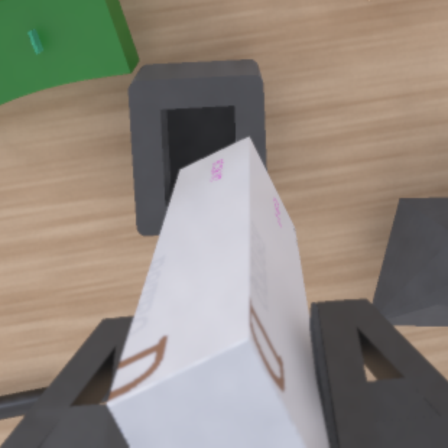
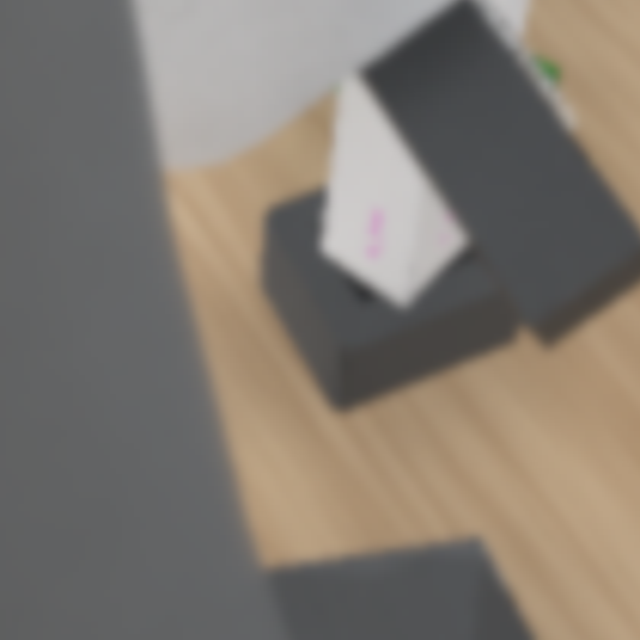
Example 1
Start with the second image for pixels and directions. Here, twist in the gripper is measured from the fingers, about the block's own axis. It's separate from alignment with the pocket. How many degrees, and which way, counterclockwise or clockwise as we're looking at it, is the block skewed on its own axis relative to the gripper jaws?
24 degrees counterclockwise
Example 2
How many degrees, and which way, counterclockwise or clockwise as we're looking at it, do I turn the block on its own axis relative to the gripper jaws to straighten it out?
24 degrees clockwise
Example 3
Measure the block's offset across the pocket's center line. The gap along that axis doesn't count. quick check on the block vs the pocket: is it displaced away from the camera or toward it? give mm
toward the camera, 6.9 mm
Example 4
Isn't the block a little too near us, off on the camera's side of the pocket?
Yes
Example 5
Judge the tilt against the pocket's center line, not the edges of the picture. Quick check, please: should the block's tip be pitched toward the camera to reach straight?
No
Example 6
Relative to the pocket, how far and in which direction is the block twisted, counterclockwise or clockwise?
It's twisted 24° counterclockwise.
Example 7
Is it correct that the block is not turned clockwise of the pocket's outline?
Yes
